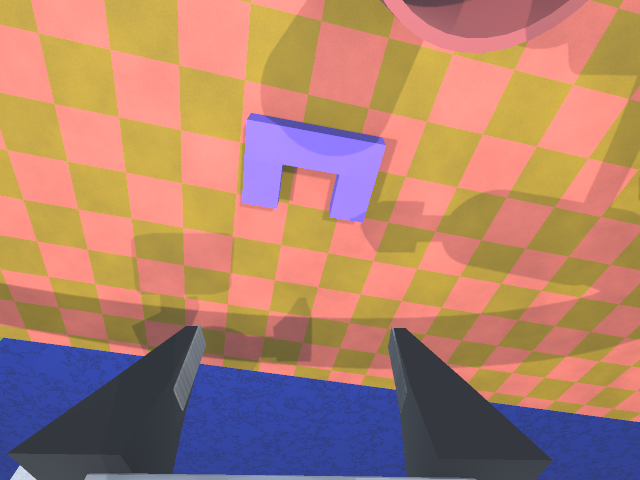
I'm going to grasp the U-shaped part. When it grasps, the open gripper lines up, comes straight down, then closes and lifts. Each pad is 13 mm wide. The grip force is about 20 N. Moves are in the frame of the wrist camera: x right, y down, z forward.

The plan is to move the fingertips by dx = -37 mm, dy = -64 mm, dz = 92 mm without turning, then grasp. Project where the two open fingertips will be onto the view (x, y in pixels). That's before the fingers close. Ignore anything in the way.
(196, 203) and (307, 204)

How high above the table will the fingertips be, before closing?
10 mm

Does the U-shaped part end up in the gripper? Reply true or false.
true

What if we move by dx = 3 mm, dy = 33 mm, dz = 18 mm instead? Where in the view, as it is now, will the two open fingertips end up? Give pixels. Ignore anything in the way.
(223, 395) and (387, 397)

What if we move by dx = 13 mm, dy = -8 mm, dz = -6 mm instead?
(232, 319) and (426, 321)

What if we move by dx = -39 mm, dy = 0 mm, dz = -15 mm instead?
(80, 346) and (289, 349)

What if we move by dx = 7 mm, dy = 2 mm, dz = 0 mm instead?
(221, 339) and (407, 341)
